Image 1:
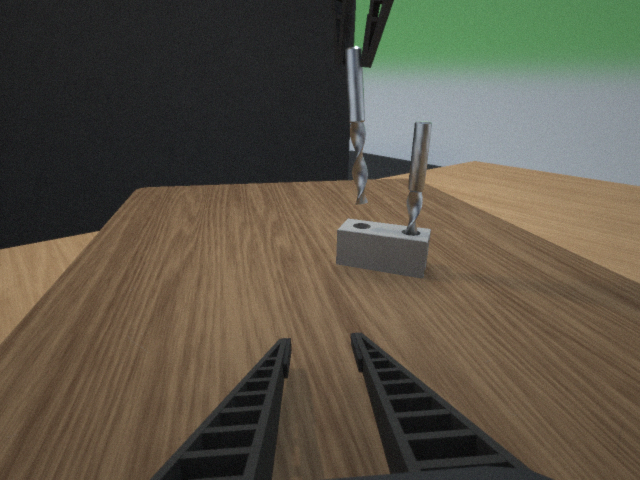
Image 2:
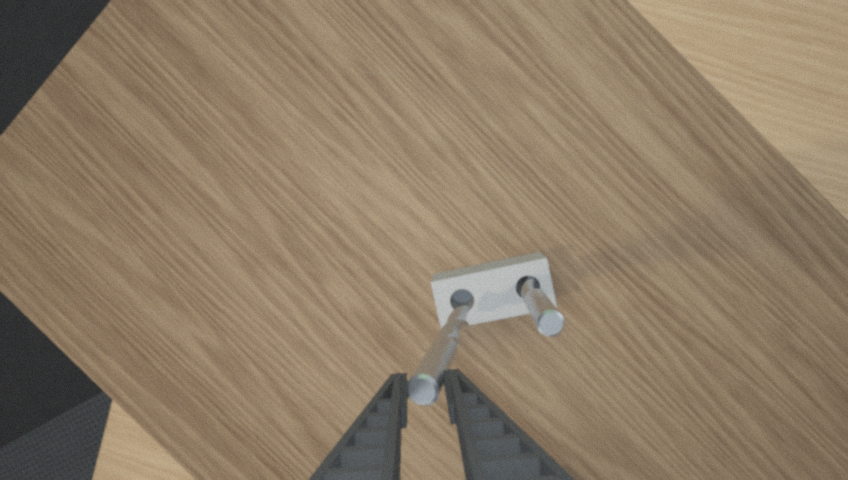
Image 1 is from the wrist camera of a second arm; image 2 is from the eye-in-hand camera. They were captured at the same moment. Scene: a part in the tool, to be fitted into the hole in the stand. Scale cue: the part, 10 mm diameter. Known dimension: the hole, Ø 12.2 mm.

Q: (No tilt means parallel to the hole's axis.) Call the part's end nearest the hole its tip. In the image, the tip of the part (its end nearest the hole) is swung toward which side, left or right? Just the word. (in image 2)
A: right

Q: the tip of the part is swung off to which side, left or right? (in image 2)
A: right

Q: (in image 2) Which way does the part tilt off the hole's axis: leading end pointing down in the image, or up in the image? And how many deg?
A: 0.3° up

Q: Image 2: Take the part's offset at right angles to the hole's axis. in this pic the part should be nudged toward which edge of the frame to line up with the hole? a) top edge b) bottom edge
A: a

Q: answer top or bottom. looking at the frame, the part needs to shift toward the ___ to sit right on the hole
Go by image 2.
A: top

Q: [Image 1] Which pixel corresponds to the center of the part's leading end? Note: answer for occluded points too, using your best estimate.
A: (361, 203)

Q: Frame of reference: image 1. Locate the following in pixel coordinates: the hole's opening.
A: (361, 225)

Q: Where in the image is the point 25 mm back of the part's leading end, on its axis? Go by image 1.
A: (359, 165)

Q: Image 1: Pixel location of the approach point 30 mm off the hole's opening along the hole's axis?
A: (364, 182)

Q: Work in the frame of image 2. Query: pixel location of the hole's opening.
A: (462, 300)

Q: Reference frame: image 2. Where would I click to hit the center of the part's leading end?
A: (462, 314)

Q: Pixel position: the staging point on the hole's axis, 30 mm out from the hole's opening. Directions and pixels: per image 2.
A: (461, 315)

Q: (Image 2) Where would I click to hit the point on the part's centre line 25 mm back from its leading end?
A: (454, 329)

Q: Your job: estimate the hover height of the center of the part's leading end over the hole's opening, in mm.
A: 16.8

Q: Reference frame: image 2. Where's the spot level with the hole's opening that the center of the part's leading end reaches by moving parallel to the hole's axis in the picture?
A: (462, 306)

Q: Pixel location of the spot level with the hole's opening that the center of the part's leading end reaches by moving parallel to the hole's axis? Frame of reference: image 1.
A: (360, 227)
